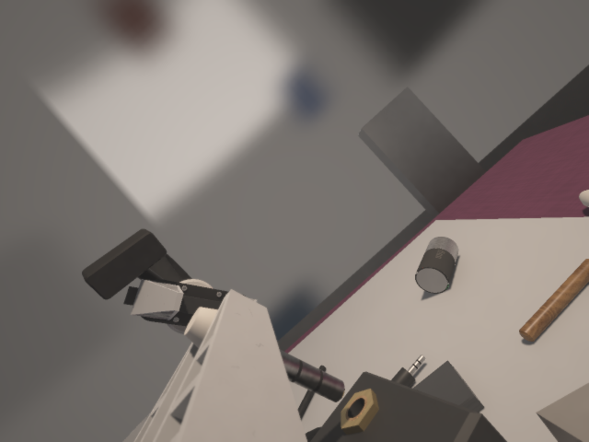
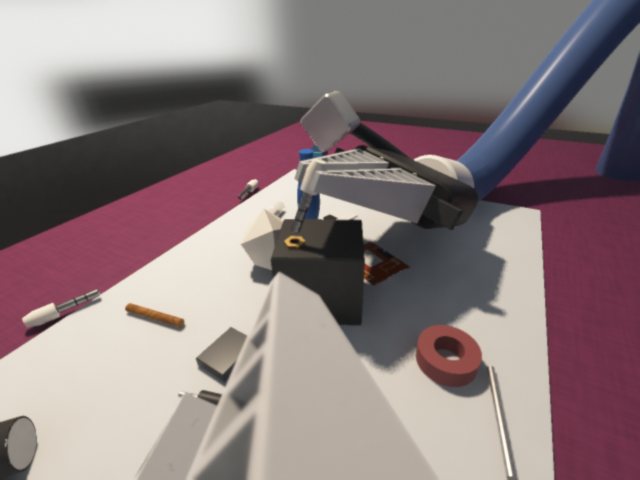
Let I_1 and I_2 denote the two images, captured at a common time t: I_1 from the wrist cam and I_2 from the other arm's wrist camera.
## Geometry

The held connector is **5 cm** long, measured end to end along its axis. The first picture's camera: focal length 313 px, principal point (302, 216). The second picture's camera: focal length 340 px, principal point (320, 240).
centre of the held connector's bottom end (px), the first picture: (340, 392)
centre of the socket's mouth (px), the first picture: (356, 407)
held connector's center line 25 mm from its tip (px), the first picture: (271, 359)
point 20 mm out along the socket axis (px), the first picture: (312, 358)
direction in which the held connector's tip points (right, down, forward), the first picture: [0.81, 0.52, 0.26]
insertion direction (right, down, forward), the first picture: [0.67, 0.74, -0.03]
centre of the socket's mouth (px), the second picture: (294, 241)
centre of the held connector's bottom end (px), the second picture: (294, 231)
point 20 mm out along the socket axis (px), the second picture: (292, 215)
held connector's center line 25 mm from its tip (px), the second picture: (306, 198)
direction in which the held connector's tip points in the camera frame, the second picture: [-0.33, 0.86, 0.39]
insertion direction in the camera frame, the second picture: [0.03, 0.84, 0.54]
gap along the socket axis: 7.2 mm
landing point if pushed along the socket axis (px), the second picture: (295, 240)
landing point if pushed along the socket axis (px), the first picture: (356, 409)

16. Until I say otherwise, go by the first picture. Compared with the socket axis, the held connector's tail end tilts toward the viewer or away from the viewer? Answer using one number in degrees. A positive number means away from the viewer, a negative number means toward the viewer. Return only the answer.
-13

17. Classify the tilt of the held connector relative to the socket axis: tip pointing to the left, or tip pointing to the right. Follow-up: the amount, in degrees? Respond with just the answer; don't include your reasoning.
19 degrees right

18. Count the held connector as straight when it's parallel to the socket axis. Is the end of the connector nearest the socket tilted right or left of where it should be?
right

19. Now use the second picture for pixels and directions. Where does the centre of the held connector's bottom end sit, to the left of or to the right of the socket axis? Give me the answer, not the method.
right

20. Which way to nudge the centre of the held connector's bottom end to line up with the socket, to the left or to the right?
left
